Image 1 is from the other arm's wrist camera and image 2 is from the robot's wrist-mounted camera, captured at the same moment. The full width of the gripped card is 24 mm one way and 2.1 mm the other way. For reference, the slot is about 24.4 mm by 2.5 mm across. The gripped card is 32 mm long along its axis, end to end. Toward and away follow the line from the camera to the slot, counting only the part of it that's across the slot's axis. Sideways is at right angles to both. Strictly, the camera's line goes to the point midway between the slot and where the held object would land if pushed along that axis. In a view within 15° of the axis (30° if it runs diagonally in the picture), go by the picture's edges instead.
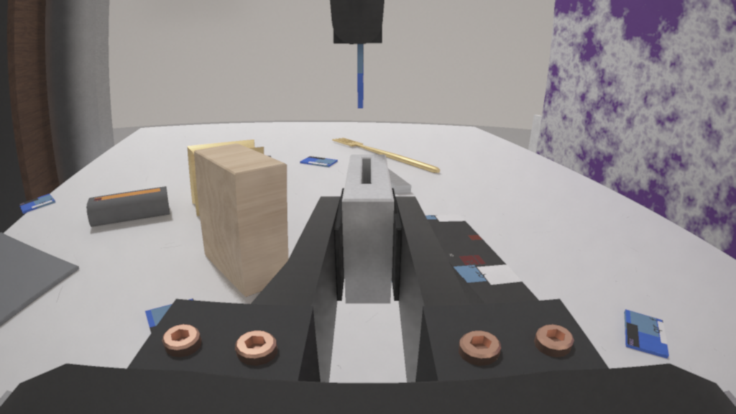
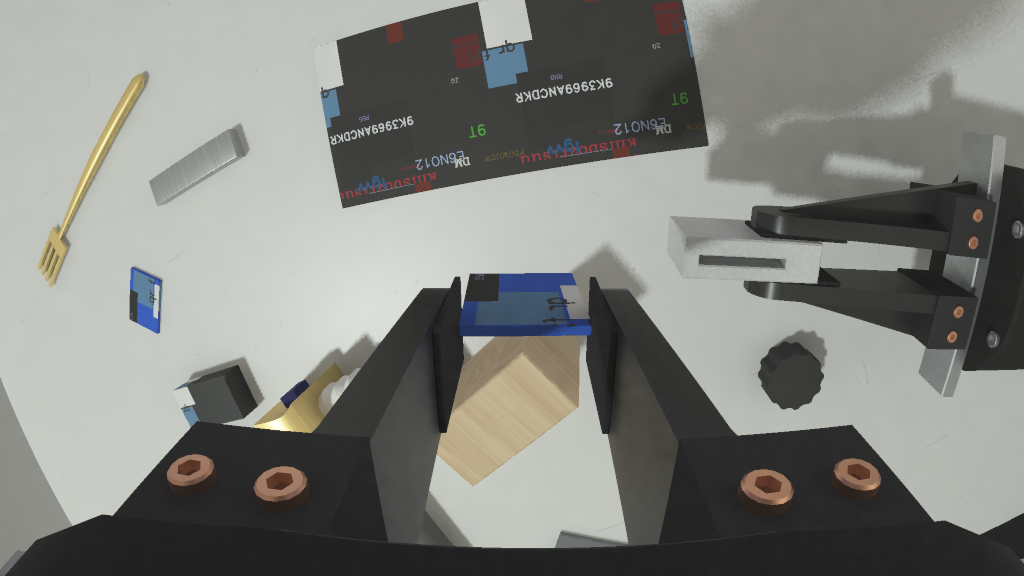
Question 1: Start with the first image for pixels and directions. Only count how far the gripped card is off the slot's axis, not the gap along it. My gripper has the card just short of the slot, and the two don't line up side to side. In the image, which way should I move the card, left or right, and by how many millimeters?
Right, 1.7 mm
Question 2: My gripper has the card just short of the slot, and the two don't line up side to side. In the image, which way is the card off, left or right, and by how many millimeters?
Left, 1.7 mm
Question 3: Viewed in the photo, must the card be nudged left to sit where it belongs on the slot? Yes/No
No
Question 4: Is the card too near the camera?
No
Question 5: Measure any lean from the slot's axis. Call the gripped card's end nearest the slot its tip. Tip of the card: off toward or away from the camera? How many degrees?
Away, 7.8°
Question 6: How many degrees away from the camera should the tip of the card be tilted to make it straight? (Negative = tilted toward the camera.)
-7.8°
